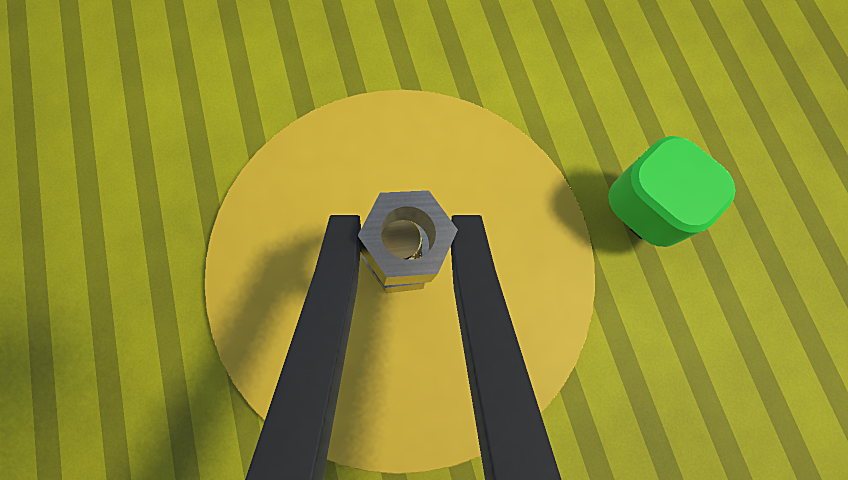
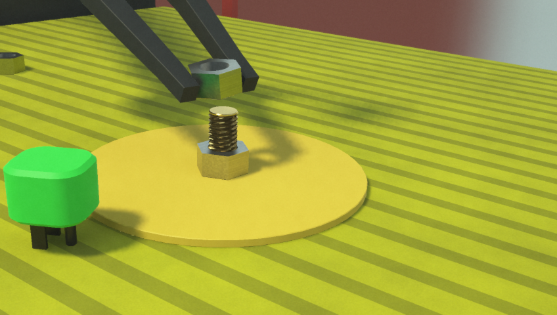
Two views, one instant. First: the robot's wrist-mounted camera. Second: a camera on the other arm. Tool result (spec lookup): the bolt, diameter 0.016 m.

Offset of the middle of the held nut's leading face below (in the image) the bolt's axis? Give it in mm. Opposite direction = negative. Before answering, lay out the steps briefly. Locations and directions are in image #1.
Lower end at (403, 244), bolt at (399, 238)
Gap along the axis ≈ 9.8 mm
Pushed straight on, it lands at (404, 251)
Its miss has a component of 13.2 px down in the image
Scale that way ≈ 2.85 px/mm
Offset = 13.2 / 2.85 = 4.6 mm
So: 4.6

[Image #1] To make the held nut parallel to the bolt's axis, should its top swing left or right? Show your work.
Lower end at (403, 244)
10 mm back along its center line: (407, 235)
If it were straight, that would be at (403, 236)
The difference has a component of 3.7 px right
At about 3.34 px/mm, that's 3.7 / 3.34 = 1.1 mm
Its top leans asin(1.1 / 10) = 6° that way, so its lower end points left
So: Left
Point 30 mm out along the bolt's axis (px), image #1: (397, 210)
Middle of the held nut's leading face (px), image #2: (216, 90)
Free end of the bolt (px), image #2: (223, 110)
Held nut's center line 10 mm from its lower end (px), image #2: (214, 72)
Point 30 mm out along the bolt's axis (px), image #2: (224, 54)
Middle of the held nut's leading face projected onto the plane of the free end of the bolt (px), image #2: (215, 108)
